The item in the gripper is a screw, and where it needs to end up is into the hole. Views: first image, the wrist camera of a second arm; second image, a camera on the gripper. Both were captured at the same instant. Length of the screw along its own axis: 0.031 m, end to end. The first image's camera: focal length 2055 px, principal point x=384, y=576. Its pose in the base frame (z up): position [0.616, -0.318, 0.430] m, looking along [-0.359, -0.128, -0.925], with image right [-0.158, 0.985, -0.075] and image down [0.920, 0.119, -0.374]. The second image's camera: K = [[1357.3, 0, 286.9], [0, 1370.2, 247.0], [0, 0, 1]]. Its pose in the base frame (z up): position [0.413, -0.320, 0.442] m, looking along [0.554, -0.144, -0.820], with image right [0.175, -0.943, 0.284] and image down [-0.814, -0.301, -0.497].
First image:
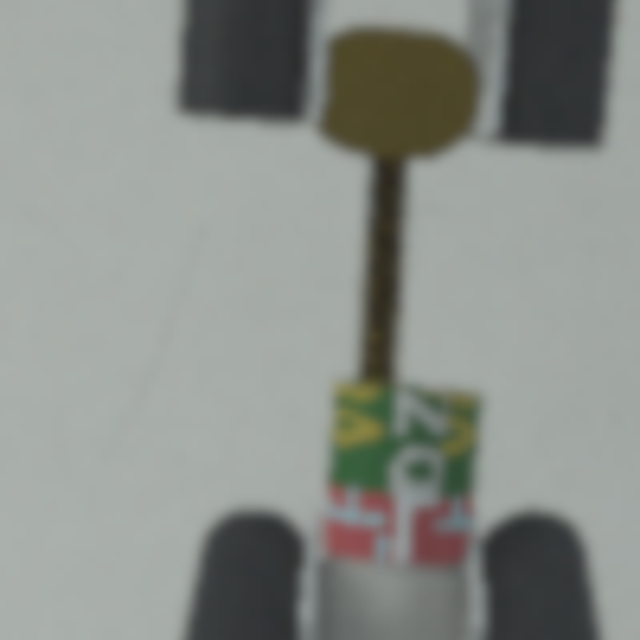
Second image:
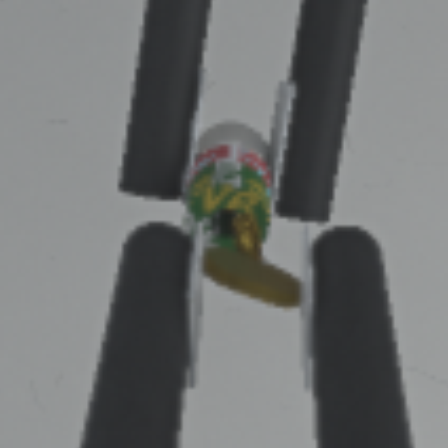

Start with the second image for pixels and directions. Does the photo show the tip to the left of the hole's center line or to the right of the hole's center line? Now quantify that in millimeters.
3.0 mm right
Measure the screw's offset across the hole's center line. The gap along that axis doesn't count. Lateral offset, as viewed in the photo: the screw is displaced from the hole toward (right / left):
Right
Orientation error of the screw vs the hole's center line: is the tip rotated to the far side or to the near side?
far side
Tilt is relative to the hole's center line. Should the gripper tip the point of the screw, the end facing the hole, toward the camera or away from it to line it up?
Toward the camera
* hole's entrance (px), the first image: x=408, y=387
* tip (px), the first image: x=377, y=380
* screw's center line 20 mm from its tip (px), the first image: x=389, y=155
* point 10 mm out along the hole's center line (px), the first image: x=417, y=276
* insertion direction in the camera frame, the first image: [-0.08, 0.99, 0.14]
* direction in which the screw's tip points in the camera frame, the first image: [-0.06, 0.95, 0.32]
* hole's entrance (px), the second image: x=226, y=223
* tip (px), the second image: x=245, y=224
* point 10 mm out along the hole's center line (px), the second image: x=225, y=254
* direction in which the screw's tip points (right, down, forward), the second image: [-0.06, -0.31, 0.95]
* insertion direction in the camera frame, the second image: [-0.01, -0.47, 0.88]
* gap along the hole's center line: 0.5 mm
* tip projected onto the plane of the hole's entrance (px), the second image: x=245, y=222
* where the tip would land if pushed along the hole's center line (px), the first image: x=376, y=385
